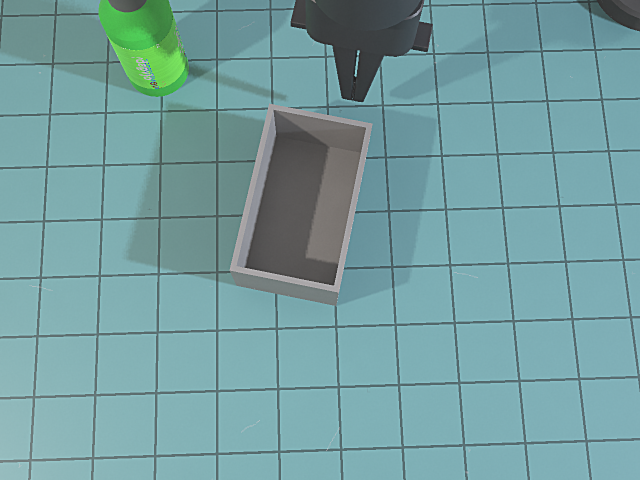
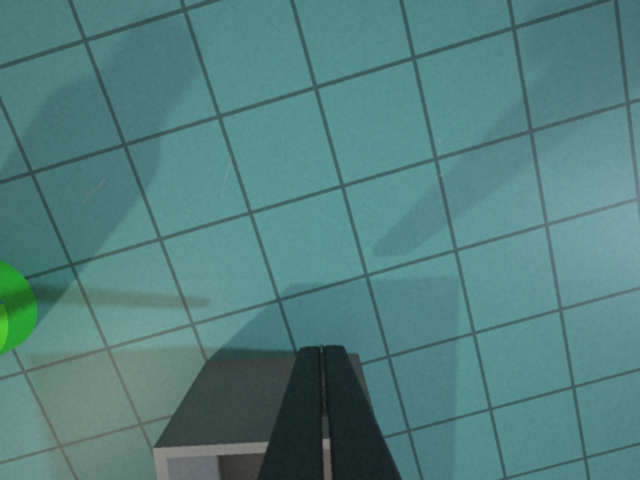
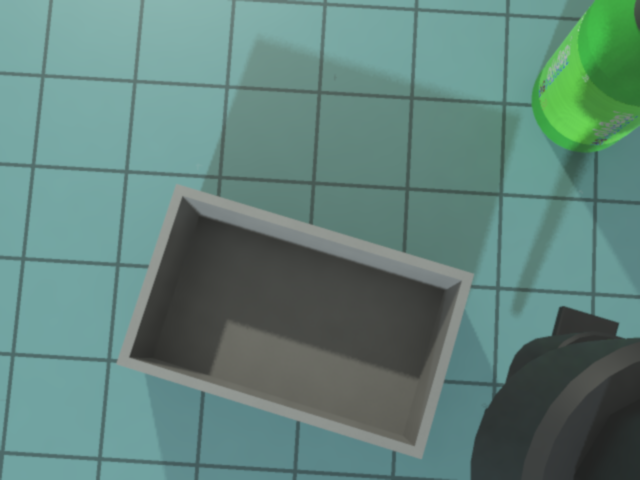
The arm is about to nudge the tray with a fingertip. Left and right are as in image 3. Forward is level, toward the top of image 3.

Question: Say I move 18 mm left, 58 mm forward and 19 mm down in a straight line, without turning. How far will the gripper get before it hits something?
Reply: About 40 mm
